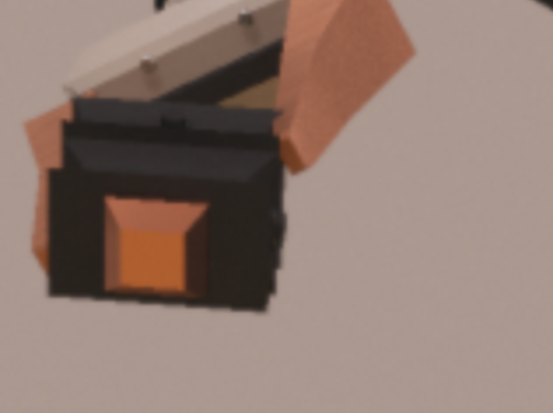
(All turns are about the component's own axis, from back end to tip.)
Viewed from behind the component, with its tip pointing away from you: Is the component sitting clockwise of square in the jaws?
no
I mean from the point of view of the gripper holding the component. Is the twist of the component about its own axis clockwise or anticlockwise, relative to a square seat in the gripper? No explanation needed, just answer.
anticlockwise
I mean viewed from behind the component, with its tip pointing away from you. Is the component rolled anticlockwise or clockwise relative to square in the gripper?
anticlockwise
